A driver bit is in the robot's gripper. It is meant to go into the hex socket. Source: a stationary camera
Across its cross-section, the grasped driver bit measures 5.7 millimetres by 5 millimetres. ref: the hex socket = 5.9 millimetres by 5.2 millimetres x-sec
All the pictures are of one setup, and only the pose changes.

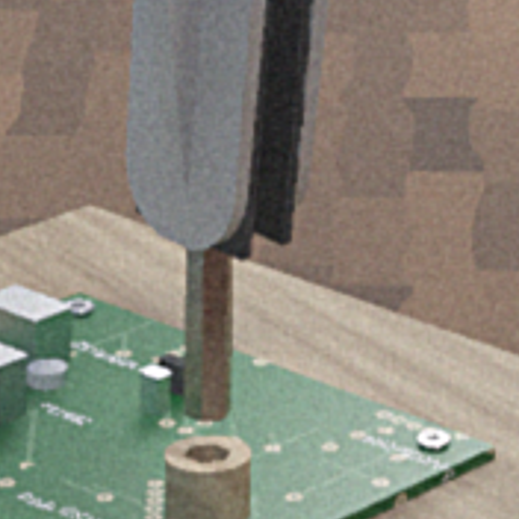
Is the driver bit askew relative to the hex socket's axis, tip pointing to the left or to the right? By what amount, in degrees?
0.0 degrees

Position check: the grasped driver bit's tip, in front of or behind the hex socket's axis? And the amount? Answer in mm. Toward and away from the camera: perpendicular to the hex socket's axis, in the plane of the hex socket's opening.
0.0 mm

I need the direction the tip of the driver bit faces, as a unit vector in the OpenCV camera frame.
[-0.05, 0.97, 0.25]

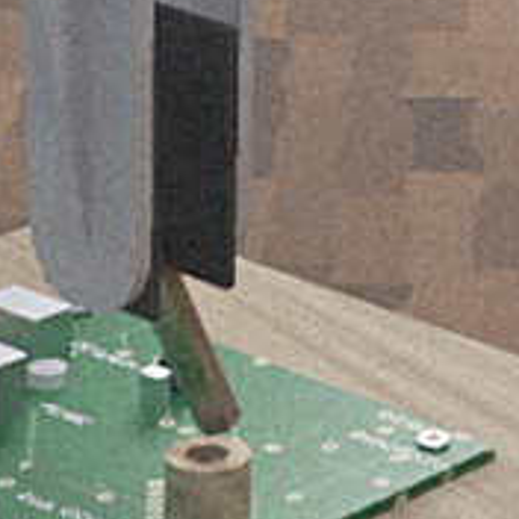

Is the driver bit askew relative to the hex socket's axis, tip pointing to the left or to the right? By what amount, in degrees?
right, 18.5 degrees

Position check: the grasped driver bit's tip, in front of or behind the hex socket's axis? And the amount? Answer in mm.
behind, 3.6 mm

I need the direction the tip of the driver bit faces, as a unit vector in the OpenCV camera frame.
[0.22, 0.81, 0.55]

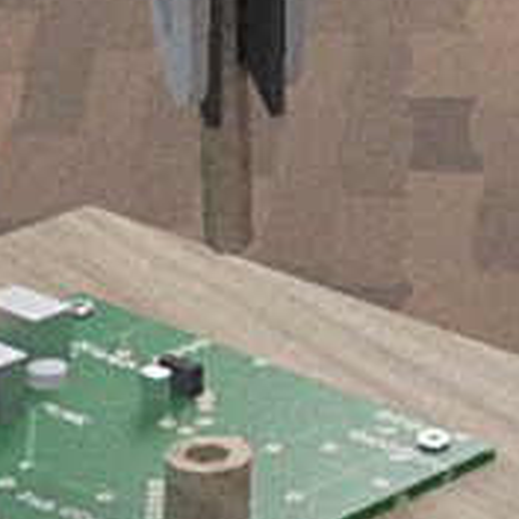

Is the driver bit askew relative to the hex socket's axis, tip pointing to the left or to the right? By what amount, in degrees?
right, 1.7 degrees

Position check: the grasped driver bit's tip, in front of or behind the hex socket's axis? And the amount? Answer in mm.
in front, 2.5 mm

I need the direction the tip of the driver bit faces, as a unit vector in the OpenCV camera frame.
[-0.06, 0.87, 0.49]

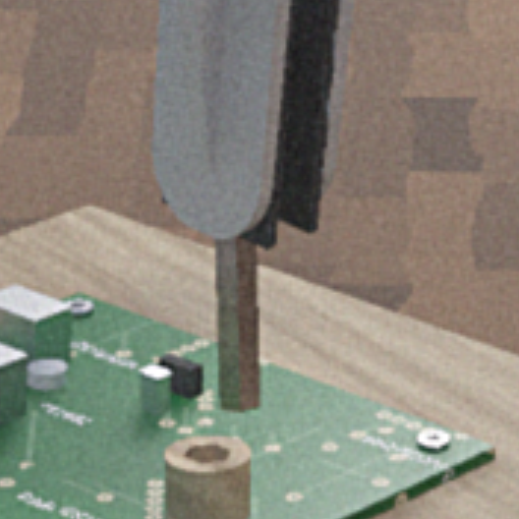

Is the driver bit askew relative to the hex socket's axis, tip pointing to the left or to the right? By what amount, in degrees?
right, 2.0 degrees

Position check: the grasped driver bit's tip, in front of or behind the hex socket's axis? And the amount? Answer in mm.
behind, 3.9 mm

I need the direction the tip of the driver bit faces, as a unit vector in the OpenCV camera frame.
[-0.01, 0.98, 0.21]

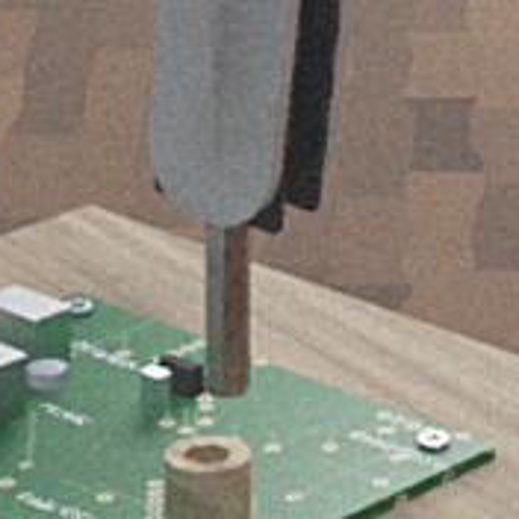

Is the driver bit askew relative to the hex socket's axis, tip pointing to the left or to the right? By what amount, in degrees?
left, 0.1 degrees

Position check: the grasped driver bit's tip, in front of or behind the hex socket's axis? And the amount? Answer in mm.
behind, 5.8 mm

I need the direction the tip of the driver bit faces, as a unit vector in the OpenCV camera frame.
[-0.04, 0.98, 0.19]
